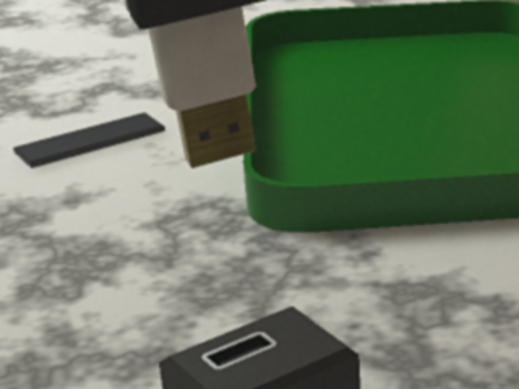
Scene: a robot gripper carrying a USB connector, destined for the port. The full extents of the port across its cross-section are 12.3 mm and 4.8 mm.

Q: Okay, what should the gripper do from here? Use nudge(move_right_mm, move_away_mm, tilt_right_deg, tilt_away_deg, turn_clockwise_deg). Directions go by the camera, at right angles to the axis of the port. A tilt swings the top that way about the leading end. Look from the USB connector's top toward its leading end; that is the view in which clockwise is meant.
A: nudge(0.0, 0.0, 4, 3, -15)
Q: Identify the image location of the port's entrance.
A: x=239, y=350
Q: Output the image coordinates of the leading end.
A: x=220, y=155
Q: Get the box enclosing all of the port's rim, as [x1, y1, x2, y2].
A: [205, 333, 273, 367]
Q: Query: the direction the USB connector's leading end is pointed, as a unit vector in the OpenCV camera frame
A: [0.09, 0.87, 0.49]
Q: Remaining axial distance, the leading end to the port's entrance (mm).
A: 41 mm
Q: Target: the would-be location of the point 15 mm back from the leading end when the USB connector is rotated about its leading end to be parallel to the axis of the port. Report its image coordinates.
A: x=213, y=76
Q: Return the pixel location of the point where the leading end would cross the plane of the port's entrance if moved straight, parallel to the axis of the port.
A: x=239, y=350
